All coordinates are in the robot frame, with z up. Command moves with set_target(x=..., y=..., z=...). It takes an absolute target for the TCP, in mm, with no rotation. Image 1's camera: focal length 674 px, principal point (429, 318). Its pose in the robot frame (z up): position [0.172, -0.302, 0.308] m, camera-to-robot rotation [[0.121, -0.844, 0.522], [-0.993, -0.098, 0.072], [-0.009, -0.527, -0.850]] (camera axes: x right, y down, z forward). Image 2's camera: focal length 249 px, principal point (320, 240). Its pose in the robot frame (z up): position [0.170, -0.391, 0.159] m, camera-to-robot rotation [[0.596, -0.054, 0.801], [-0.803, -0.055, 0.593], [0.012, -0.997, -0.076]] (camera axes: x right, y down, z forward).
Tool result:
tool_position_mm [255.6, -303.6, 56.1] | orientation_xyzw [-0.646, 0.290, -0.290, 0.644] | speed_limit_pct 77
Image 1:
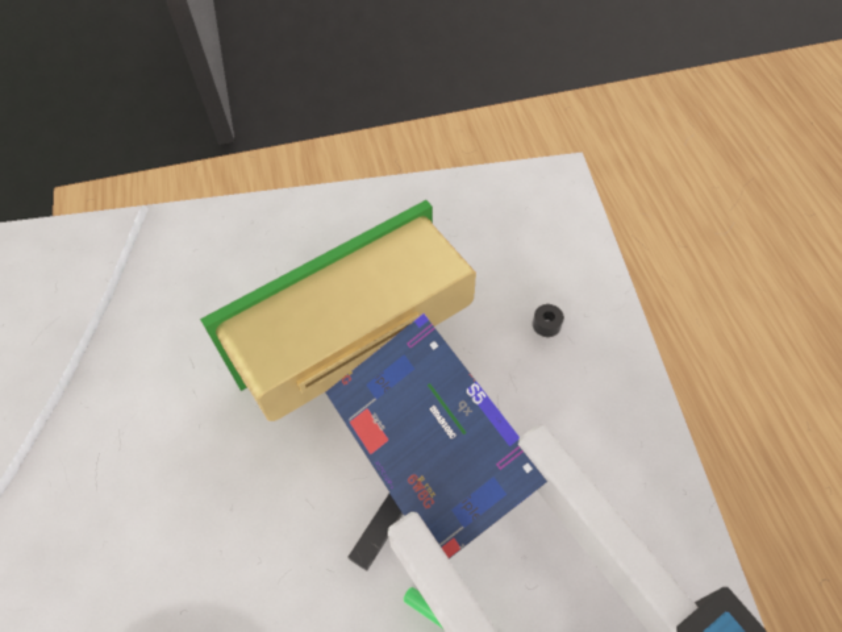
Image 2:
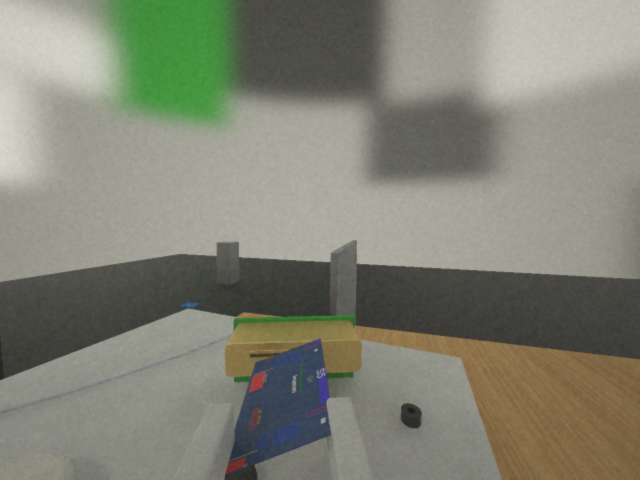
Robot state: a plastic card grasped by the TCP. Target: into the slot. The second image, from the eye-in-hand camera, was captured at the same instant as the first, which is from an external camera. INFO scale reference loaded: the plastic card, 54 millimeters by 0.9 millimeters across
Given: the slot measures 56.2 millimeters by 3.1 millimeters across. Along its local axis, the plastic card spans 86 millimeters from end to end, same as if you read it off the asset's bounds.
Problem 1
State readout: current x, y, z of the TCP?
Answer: [255.6, -303.6, 56.1]
